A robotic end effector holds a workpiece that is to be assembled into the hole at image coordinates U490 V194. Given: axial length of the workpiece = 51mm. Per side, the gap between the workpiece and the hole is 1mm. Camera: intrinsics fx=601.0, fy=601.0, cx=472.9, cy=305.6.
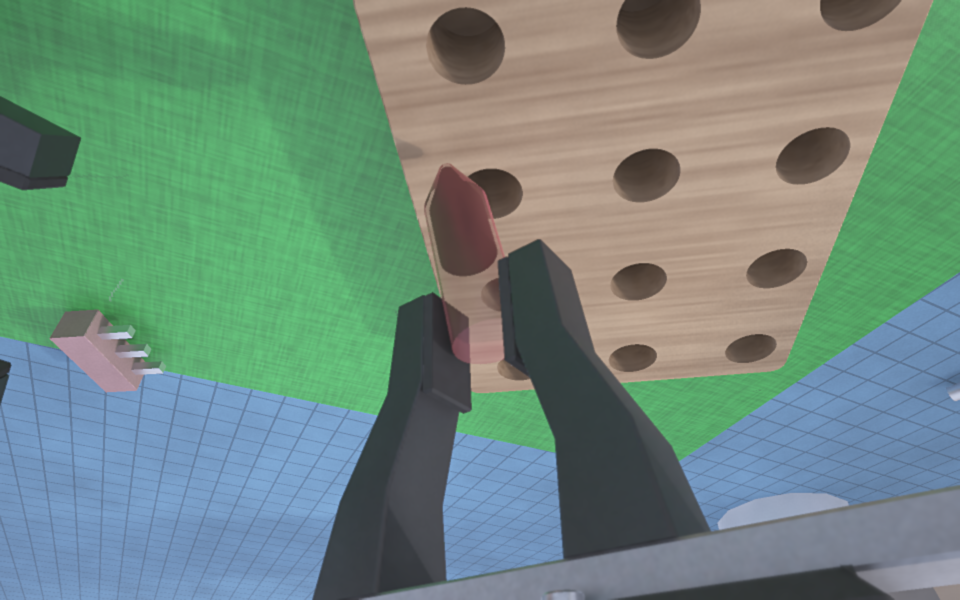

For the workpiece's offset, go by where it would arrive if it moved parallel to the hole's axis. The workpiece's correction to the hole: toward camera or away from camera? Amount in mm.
Away from camera, 11.3 mm.
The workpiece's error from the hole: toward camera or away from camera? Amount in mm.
Toward camera, 11.3 mm.
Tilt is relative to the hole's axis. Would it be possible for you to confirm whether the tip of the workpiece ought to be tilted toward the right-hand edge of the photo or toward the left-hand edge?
It ought to be tilted toward the right-hand edge.
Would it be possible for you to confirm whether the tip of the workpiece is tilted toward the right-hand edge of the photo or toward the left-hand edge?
It is tilted toward the left-hand edge.
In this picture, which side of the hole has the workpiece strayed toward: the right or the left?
It has strayed toward the left.
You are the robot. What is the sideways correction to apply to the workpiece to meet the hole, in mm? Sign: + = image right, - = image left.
+11.1 mm
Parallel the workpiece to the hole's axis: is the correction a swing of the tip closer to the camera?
no
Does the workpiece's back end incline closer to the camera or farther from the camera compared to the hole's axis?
farther
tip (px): [446, 169]
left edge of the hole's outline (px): [458, 193]
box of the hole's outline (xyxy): [458, 168, 522, 219]
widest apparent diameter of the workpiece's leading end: 15 px
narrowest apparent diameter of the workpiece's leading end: 12 px
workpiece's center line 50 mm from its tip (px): [489, 338]
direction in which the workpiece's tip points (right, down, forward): [-0.19, -0.77, 0.61]
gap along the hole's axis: 5.0 mm
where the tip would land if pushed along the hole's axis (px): [447, 156]
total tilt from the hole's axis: 12 degrees
